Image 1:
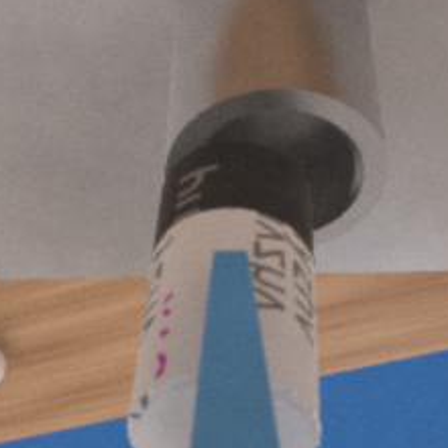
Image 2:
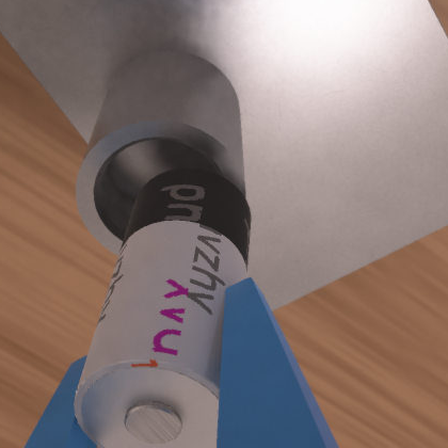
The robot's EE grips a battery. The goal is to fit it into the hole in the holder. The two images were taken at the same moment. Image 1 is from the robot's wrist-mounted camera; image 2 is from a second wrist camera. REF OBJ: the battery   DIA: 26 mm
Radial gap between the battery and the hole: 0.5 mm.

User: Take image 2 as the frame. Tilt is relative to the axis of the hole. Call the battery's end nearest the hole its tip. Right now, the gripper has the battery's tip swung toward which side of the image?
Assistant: Right
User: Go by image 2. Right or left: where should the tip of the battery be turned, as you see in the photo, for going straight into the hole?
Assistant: left
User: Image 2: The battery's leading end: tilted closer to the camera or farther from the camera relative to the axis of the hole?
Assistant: Closer
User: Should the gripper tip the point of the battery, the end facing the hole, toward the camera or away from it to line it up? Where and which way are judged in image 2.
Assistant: Away from it
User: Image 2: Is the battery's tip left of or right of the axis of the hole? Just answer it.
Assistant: Right
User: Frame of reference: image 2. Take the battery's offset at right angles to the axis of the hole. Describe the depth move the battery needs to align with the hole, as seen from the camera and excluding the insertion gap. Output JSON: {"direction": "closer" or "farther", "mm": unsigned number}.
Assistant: {"direction": "closer", "mm": 3.0}
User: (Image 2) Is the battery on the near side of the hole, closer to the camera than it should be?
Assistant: No
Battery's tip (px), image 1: (236, 203)
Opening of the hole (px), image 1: (276, 179)
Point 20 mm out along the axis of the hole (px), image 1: (279, 269)
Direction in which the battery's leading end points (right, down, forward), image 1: [0.03, -0.74, 0.67]
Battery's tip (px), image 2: (192, 215)
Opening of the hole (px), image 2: (160, 196)
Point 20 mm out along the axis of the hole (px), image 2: (153, 252)
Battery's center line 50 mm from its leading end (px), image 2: (153, 418)
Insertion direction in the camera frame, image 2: [-0.01, -0.37, 0.93]
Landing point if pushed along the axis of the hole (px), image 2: (192, 211)
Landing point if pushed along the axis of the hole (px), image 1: (236, 196)
